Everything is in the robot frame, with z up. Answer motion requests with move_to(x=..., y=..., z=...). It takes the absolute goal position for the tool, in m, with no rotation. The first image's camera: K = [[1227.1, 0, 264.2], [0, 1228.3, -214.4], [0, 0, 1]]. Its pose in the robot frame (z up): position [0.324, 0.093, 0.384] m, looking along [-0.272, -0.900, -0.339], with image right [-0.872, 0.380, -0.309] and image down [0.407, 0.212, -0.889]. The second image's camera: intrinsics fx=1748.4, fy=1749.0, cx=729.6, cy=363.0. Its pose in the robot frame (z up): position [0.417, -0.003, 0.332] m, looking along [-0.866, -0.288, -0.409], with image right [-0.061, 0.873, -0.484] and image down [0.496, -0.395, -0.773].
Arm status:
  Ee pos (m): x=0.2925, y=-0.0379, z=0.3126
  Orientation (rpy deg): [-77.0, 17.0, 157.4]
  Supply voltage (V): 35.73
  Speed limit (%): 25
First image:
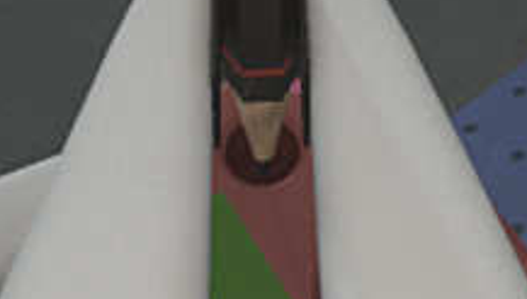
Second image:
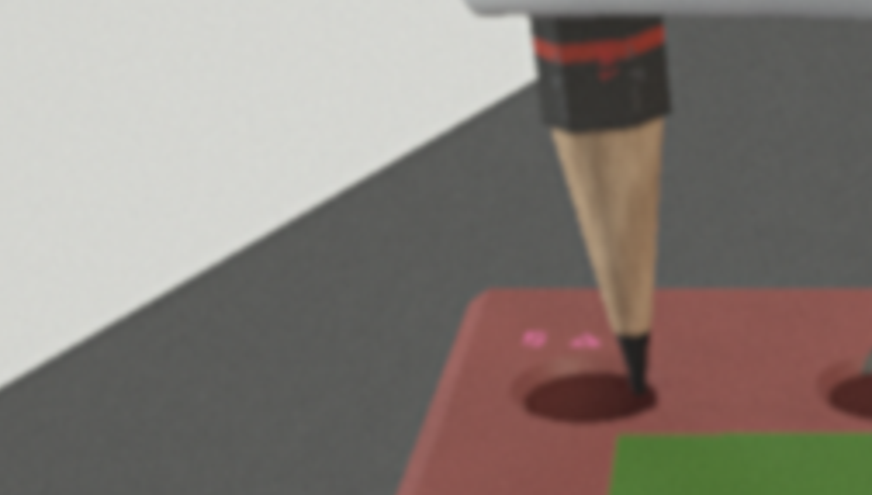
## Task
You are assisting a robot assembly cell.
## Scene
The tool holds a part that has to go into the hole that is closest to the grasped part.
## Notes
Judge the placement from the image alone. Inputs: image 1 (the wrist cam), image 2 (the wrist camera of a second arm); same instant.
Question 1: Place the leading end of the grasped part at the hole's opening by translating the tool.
move_to(x=0.2906, y=-0.0419, z=0.3140)
